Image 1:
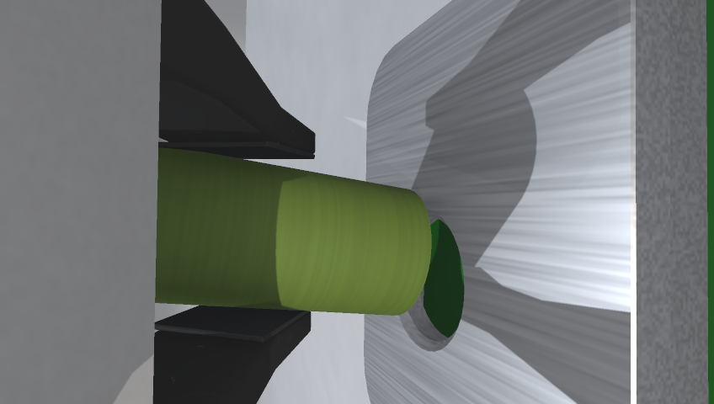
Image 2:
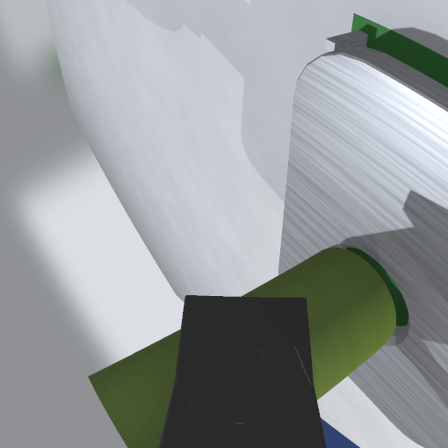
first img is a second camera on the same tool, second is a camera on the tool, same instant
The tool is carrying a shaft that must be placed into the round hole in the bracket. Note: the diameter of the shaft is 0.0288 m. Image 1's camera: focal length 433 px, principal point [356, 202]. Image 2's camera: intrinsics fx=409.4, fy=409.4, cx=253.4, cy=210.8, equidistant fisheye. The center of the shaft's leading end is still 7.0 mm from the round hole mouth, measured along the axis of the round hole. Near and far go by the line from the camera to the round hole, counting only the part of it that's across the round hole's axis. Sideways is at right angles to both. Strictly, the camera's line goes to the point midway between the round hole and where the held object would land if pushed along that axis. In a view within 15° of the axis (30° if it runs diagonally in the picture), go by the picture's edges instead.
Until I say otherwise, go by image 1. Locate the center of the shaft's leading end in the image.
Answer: [396, 250]
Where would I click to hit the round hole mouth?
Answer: [422, 278]
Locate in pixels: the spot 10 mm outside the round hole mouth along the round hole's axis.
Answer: [383, 279]
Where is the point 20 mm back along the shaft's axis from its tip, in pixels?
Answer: [313, 241]
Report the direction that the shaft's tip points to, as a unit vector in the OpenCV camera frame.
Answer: [0.91, 0.15, 0.38]
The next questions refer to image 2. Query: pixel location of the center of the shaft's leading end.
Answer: [350, 299]
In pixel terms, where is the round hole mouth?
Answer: [362, 297]
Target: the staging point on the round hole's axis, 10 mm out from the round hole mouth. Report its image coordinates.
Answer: [336, 317]
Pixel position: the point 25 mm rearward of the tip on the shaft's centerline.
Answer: [274, 351]
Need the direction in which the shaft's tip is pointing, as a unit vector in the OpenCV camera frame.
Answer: [0.79, -0.35, 0.50]
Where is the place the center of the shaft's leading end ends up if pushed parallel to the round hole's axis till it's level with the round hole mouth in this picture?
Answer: [369, 285]
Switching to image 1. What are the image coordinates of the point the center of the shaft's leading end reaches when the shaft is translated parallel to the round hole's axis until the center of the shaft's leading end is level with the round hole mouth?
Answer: [423, 250]
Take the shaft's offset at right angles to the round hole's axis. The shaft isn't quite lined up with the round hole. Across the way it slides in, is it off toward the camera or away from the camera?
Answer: toward
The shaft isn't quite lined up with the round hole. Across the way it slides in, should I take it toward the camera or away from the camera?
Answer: away
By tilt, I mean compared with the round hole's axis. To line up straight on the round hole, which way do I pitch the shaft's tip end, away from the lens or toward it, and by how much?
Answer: Toward the lens, 2°
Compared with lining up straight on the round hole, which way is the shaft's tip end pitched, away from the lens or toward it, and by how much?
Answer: Away from the lens, 2°
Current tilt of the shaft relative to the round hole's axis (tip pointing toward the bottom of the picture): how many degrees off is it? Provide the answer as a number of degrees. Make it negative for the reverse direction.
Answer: 7
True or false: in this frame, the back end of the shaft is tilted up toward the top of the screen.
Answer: True
